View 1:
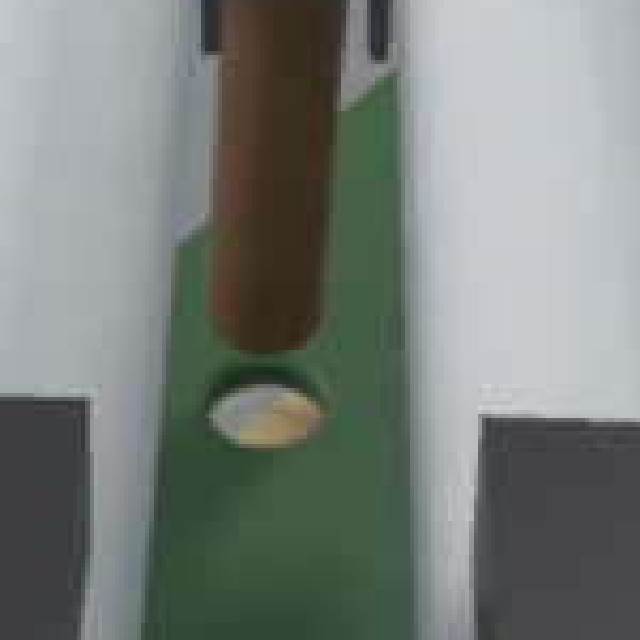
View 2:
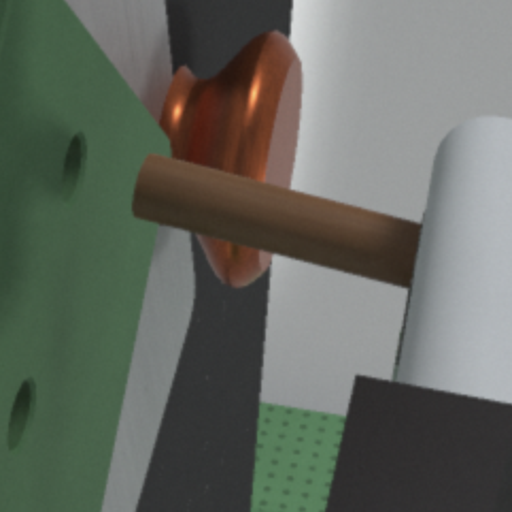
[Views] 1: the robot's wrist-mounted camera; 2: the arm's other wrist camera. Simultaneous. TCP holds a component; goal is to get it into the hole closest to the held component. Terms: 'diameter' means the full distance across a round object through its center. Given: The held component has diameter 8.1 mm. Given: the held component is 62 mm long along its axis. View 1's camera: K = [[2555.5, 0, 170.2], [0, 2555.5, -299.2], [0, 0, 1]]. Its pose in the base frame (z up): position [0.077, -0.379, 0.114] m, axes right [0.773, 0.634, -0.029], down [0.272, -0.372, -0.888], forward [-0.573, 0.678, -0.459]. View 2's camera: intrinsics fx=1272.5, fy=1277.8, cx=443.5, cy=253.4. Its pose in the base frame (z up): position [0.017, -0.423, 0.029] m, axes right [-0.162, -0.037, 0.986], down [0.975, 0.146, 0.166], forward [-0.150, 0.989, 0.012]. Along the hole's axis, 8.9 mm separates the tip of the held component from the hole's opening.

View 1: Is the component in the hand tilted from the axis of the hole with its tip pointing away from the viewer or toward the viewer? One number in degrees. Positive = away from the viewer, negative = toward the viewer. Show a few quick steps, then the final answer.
If it were straight, the component would be seen about 49° from end-on
It's seen about 46° from end-on
Its back end leans 49 - 46 = 3° toward the viewer, so its tip points away from the viewer
So: 3

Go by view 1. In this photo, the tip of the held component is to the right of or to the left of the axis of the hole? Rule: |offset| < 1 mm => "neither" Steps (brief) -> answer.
Tip at (262, 312), hole at (265, 398)
Gap along the axis ≈ 8.9 mm
Pushed straight in, it lands at (264, 410)
Its miss has a component of 1.3 px to the left
Scale that way ≈ 14.02 px/mm
Offset = 1.3 / 14.02 = 0.1 mm
So: neither

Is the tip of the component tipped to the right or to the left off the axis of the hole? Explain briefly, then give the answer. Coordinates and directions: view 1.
Tip at (262, 312)
20 mm back along its center line: (278, 89)
If it were straight, that would be at (258, 77)
The difference has a component of 19.6 px to the right
At about 15.22 px/mm, that's 19.6 / 15.22 = 1.3 mm
Its back end leans asin(1.3 / 20) = 4° that way, so its tip points to the left
So: left

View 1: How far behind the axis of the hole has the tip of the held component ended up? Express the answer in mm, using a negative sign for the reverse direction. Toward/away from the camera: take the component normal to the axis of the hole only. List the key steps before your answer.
View 1: tip at (262, 312), hole at (265, 398)
View 2: tip at (143, 185), hole at (74, 169)
Let g be the gap along the axis, d the offset away from view 1's camera, and s the offset to the right in view 1
s ≈ -0.1 mm
In view 1 it looks 5.7 mm out along the axis: 0.74 g + 0.68 d = 5.7
In view 2 it looks 8.3 mm out along the axis: 0.96 g + 0.24 d + 0.13 s = 8.3
Solving: g = 9.0 mm, d = -1.4 mm
So: -1.4
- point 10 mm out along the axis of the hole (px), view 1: (263, 289)
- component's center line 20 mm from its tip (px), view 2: (303, 227)
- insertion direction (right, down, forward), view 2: [-0.99, -0.17, -0.01]
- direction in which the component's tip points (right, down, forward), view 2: [-0.97, -0.25, 0.01]
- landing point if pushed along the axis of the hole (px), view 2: (71, 173)
